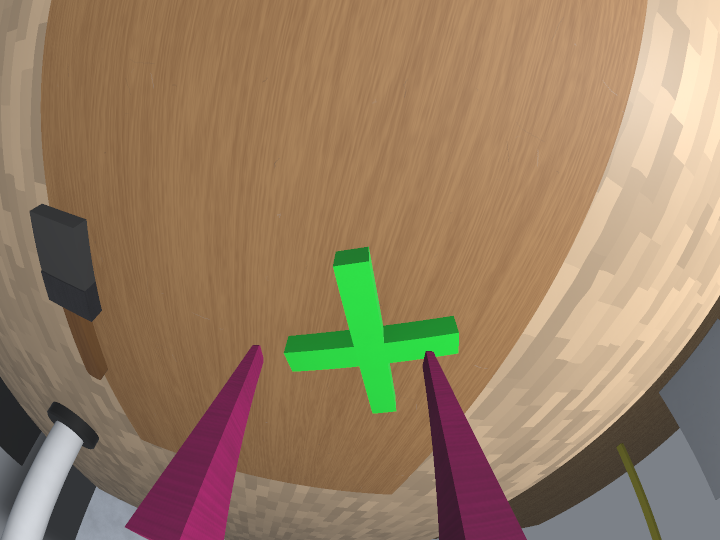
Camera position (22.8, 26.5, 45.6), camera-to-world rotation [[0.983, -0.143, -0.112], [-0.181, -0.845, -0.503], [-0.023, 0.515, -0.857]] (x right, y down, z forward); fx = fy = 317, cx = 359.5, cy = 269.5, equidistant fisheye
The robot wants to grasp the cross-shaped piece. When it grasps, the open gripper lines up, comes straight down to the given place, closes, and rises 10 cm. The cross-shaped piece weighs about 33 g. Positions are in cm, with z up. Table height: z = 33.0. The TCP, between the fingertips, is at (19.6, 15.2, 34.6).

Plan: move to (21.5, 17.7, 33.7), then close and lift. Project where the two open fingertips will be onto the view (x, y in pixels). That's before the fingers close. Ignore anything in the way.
(285, 299) and (458, 303)

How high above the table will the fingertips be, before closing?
0.7 cm

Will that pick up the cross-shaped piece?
Yes

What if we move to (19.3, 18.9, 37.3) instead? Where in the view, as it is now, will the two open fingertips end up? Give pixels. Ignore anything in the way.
(207, 334) and (420, 344)
